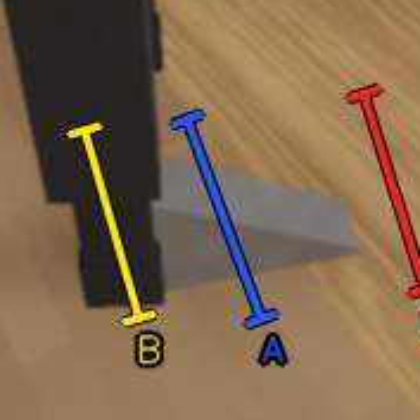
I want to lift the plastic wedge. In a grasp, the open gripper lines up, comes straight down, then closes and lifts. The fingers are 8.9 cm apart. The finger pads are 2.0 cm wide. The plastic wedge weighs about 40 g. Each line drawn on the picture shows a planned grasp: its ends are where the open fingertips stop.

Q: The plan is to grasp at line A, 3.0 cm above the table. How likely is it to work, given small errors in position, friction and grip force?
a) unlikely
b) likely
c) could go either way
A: b
